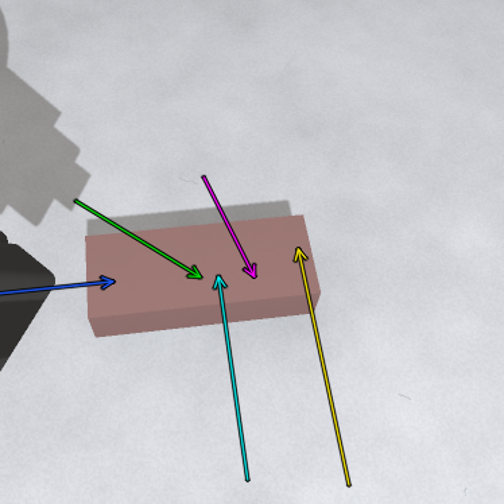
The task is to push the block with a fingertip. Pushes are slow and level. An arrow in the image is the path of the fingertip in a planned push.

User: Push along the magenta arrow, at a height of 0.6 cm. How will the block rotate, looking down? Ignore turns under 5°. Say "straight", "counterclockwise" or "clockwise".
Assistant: clockwise

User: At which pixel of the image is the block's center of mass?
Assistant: (200, 275)

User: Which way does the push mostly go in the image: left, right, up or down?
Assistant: down
